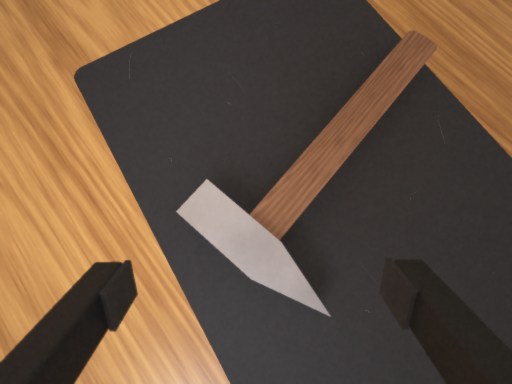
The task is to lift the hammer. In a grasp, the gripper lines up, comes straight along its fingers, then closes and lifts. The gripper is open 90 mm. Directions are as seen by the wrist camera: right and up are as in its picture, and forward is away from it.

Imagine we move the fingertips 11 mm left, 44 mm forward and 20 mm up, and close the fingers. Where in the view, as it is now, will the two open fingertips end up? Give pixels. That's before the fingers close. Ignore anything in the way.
(152, 213) and (322, 211)

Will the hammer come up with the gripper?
No.
